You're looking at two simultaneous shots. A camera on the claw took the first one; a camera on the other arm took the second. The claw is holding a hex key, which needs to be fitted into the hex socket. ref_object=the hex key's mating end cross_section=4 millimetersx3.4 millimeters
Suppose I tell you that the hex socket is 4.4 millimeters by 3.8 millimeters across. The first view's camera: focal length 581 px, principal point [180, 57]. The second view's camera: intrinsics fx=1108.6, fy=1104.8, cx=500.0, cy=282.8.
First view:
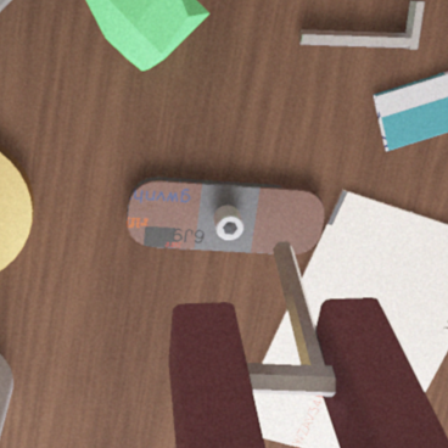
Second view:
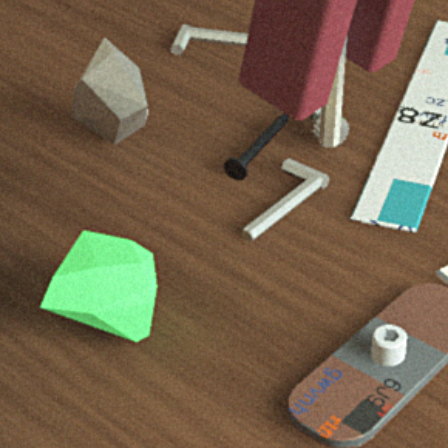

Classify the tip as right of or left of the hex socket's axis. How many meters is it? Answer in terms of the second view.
Left, 0.015 m
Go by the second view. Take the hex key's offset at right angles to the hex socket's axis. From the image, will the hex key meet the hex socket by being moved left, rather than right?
No
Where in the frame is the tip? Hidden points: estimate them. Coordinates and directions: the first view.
[282, 248]
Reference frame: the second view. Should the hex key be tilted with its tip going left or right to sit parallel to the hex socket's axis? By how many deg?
Right, 2°
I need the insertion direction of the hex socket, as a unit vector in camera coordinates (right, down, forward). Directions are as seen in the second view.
[-0.13, 0.76, 0.64]
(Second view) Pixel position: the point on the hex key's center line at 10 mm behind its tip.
[331, 102]
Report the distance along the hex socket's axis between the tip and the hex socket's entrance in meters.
0.041 m
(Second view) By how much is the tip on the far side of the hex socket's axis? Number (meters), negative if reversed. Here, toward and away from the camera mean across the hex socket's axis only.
+0.012
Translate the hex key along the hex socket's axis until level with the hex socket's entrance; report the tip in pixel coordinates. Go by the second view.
[324, 295]
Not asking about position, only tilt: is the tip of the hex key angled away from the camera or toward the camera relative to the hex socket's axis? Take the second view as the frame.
Away
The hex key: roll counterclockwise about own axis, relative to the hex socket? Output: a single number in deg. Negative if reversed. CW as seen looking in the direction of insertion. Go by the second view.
+4
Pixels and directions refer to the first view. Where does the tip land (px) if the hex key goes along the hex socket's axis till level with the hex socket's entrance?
[244, 162]
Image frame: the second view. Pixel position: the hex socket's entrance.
[389, 335]
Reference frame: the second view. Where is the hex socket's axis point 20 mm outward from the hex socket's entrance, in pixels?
[395, 265]
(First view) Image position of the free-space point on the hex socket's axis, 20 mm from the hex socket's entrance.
[243, 271]
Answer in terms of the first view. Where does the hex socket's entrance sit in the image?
[230, 228]
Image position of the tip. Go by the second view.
[329, 142]
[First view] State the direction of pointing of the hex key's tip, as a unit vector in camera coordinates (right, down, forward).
[0.00, -0.30, 0.95]
